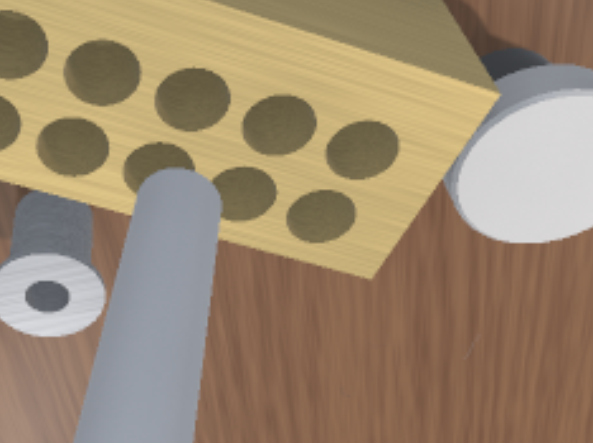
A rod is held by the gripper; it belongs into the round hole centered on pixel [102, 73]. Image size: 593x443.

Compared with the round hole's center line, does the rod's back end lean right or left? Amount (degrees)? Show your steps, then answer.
Tip at (179, 199)
30 mm back along its center line: (155, 327)
If it were straight, that would be at (192, 340)
The difference has a component of 36.7 px left
At about 7.47 px/mm, that's 36.7 / 7.47 = 4.9 mm
Its back end leans asin(4.9 / 30) = 9° that way, so its tip points right
Final answer: Left, 9°
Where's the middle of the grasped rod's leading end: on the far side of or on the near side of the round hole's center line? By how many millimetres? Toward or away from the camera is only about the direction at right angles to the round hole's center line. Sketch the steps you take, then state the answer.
Tip at (179, 199), round hole at (102, 73)
Gap along the axis ≈ 25.4 mm
Pushed straight in, it lands at (171, 111)
Its miss has a component of 40.9 px to the far side
Scale that way ≈ 4.67 px/mm
Offset = 40.9 / 4.67 = 8.8 mm
Final answer: Far side, 8.8 mm
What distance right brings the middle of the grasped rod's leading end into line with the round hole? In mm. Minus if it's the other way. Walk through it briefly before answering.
Tip at (179, 199), round hole at (102, 73)
Gap along the axis ≈ 25.4 mm
Pushed straight in, it lands at (171, 111)
Its miss has a component of 67.9 px right
Scale that way ≈ 5.55 px/mm
Offset = 67.9 / 5.55 = 12.2 mm
Final answer: -12.2
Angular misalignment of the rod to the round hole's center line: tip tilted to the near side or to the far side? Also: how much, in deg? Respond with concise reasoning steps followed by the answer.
If it were straight, the rod would be seen about 39° from end-on
It's seen about 35° from end-on
Its back end leans 39 - 35 = 4° to the near side, so its tip points to the far side
Final answer: Far side, 4°
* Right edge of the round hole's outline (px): (141, 72)
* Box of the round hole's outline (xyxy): [63, 39, 141, 105]
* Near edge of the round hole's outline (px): (100, 39)
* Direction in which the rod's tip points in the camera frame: [0.17, -0.52, 0.84]
